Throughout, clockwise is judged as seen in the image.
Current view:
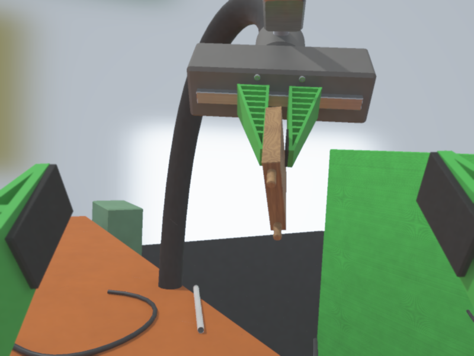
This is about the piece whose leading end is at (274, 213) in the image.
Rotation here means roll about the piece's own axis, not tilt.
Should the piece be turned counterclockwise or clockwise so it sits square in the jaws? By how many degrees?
Clockwise, 8 degrees
